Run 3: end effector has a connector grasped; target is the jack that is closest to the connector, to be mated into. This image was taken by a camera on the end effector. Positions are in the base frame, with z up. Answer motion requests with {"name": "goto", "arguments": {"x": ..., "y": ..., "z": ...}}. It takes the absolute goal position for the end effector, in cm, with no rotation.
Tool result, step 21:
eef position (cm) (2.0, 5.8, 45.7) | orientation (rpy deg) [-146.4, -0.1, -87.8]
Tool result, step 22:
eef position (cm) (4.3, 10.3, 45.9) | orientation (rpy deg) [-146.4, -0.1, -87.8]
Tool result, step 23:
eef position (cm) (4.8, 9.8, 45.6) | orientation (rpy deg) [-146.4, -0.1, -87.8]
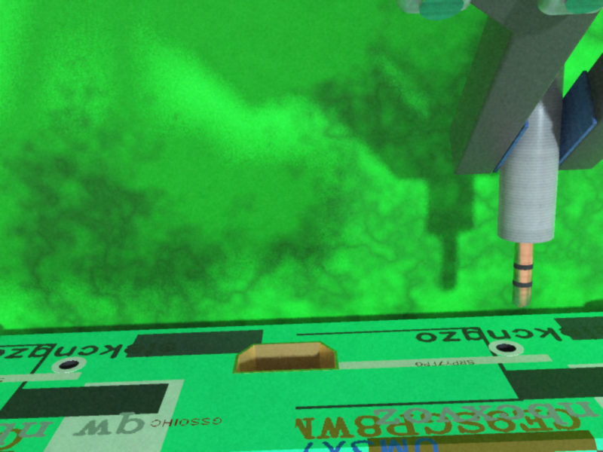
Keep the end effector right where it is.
{"name": "goto", "arguments": {"x": 4.8, "y": 9.8, "z": 45.6}}
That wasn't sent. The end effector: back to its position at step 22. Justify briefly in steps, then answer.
Now at (4.8, 9.8, 45.6)
Move by (-0.5, 0.5, 0.3)
x: 4.8 - 0.5 = 4.3
y: 9.8 + 0.5 = 10.3
z: 45.6 + 0.3 = 45.9
So: {"name": "goto", "arguments": {"x": 4.3, "y": 10.3, "z": 45.9}}
